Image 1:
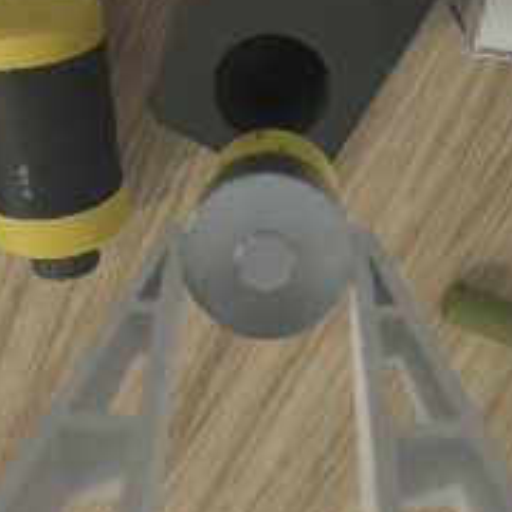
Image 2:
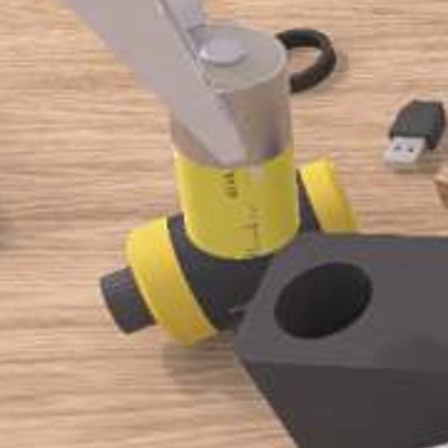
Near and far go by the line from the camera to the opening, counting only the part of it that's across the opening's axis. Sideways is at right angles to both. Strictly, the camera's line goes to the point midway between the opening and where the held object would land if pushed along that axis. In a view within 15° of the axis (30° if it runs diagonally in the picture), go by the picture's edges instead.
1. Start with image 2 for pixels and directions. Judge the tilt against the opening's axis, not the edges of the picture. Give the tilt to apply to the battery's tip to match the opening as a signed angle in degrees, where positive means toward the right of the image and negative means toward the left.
+16°

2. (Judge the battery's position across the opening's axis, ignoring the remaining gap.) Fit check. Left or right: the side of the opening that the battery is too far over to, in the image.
Left

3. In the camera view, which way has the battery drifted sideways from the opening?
To the left

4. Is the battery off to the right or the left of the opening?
It's off to the left.
